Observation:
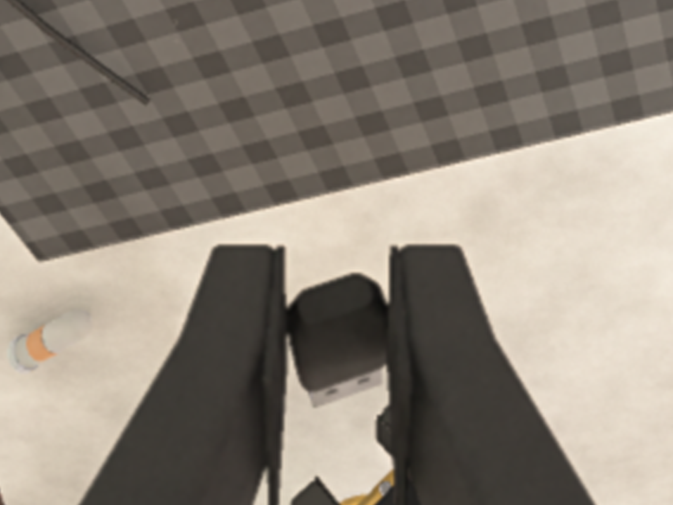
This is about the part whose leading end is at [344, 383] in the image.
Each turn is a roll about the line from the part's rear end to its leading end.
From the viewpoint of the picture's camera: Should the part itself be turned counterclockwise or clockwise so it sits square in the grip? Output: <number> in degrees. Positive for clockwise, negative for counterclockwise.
+18

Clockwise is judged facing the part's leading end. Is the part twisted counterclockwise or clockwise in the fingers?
clockwise

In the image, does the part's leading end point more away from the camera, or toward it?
away

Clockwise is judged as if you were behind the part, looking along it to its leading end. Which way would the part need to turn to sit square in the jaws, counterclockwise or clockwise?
clockwise
